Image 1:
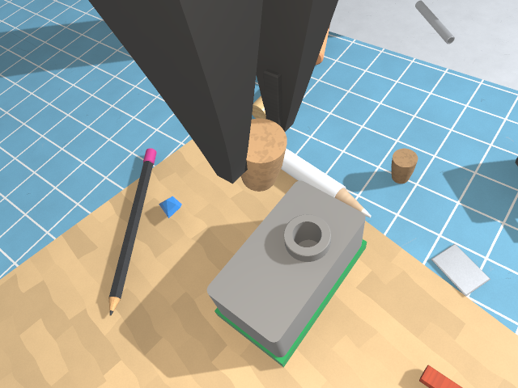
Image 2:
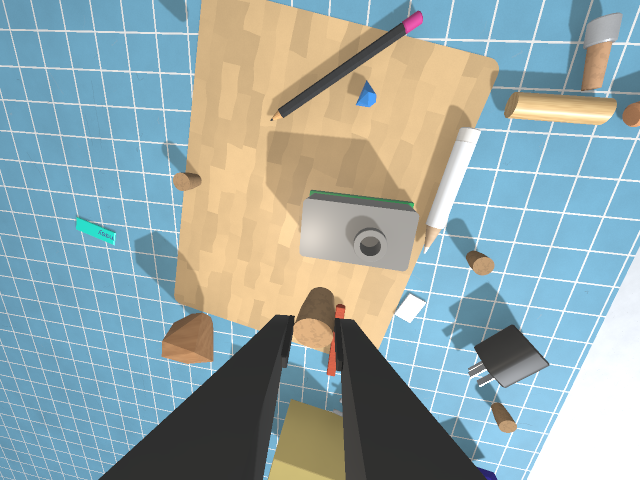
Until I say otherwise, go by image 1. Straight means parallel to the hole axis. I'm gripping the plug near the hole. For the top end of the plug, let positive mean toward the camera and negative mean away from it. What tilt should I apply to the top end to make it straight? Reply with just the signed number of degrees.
-7

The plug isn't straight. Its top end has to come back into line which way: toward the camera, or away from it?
away

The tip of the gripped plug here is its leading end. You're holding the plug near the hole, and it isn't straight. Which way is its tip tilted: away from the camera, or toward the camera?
away

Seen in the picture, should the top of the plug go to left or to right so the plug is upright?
left

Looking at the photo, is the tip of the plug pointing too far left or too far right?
It's pointing too far left.

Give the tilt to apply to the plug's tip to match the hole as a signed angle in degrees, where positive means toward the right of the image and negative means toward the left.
+8°

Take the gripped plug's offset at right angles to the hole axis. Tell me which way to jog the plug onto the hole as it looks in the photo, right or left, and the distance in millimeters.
Right, 16.7 millimeters

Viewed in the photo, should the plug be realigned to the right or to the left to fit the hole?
Right

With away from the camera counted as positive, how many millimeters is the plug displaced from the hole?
-19.1 mm
